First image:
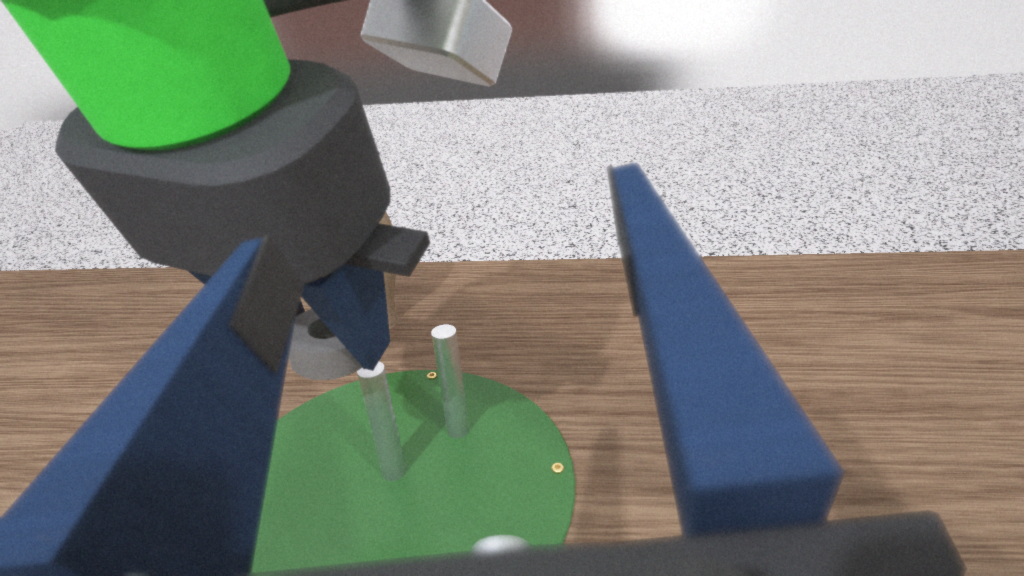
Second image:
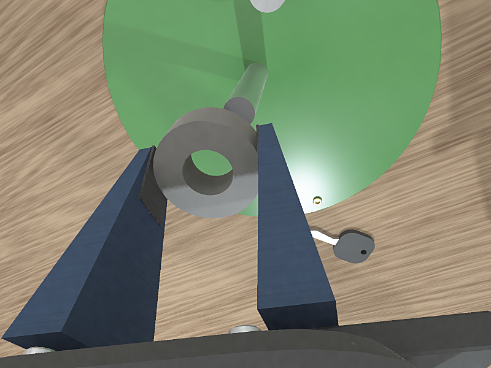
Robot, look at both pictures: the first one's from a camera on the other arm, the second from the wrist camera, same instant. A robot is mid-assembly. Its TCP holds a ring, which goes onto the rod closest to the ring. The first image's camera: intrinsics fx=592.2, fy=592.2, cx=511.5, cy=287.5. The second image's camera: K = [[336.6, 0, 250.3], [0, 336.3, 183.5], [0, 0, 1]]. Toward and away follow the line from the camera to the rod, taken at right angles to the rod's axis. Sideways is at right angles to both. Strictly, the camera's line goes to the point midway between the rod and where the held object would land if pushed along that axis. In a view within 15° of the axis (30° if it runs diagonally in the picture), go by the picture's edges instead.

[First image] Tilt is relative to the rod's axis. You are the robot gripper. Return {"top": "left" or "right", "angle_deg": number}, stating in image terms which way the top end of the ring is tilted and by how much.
{"top": "right", "angle_deg": 3}
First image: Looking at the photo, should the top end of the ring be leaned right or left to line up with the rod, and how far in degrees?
Left, 3°
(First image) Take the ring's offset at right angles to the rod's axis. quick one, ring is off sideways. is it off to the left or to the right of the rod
to the left
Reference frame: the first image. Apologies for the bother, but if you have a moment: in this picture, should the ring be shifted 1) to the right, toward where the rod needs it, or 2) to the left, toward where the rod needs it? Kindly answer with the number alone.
1
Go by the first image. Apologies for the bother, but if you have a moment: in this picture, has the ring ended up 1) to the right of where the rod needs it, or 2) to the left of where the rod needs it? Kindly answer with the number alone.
2
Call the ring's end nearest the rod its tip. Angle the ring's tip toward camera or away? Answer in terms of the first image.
toward
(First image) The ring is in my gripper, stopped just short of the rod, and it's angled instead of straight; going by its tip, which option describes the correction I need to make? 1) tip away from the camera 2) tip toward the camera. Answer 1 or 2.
2
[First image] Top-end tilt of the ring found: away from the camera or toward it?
The top end is tilted 2° toward the camera.
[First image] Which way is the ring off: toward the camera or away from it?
Toward the camera, 0.7 mm.
